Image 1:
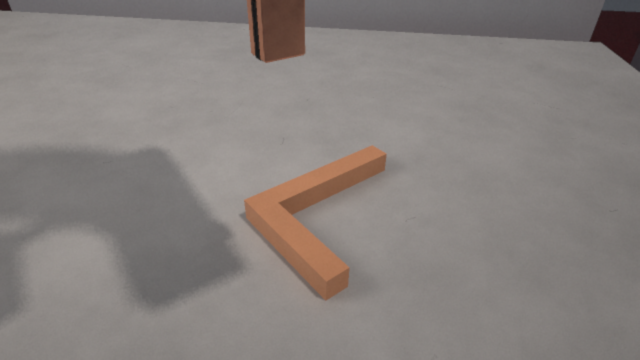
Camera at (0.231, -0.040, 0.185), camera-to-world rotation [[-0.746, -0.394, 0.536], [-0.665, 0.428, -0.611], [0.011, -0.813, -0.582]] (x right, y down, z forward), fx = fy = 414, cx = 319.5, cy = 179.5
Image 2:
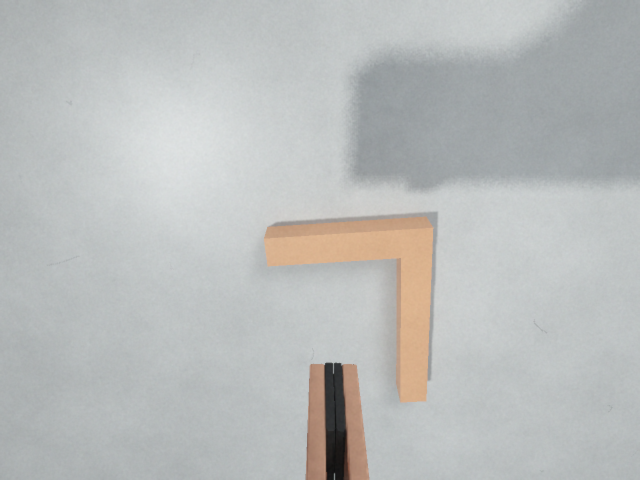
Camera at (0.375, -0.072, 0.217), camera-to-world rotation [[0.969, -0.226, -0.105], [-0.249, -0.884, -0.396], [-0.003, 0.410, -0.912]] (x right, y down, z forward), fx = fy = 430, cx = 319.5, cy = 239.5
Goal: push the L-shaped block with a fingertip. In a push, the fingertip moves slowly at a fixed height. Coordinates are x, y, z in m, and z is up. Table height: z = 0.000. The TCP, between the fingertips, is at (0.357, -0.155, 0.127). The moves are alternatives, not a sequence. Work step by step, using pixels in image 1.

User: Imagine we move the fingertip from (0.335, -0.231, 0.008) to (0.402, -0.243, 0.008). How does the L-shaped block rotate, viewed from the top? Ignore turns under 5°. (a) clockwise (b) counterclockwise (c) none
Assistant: Center of mass: (314, 204)
Path: (392, 211) to (327, 166)
Looking along the push, its line passes 0.037 m right of the center of mass.
Pushing on the right turns it counterclockwise.
Answer: b

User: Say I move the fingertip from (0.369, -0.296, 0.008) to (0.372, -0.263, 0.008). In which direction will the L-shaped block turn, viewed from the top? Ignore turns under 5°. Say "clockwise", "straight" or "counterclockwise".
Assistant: Center of mass: (314, 204)
Path: (402, 154) to (375, 169)
The line of the push goes through the center of mass.
That leaves almost no lever to turn it.
Answer: straight

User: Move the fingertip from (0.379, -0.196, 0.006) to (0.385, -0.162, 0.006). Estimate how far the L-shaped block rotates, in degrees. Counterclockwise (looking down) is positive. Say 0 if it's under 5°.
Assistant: Center of mass: (314, 204)
Path: (307, 209) to (264, 230)
The line of the push goes through the center of mass.
That leaves almost no lever to turn it.
Answer: 0
